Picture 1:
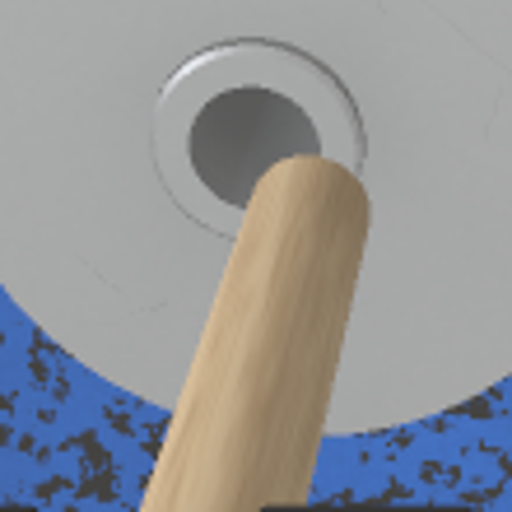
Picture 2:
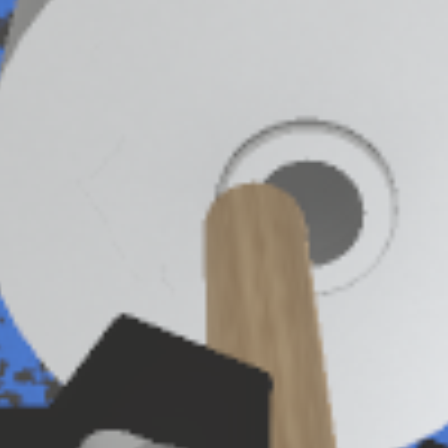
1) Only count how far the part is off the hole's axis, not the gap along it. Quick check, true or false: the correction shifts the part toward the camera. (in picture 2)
False

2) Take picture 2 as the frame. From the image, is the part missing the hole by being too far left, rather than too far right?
Yes

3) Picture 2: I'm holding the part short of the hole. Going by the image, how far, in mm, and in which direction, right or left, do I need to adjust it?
4 mm, right
